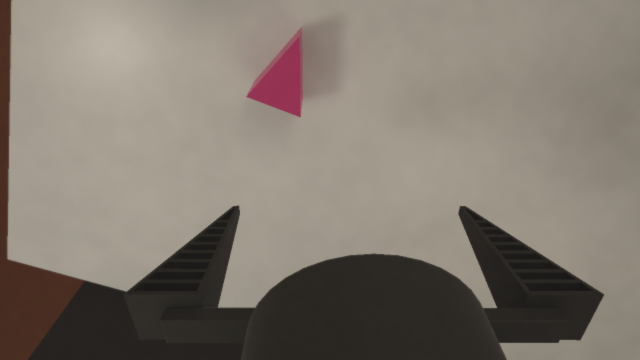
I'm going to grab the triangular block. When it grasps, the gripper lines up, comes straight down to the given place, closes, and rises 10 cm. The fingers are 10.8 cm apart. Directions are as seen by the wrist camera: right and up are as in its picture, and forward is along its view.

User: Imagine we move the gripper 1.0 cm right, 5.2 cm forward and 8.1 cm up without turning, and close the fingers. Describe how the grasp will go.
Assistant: A finger hits the triangular block on the way in.

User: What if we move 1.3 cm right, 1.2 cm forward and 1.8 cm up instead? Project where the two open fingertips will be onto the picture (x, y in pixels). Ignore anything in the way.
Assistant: (269, 173) and (475, 174)

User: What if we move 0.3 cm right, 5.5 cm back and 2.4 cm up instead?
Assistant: (216, 152) and (524, 152)
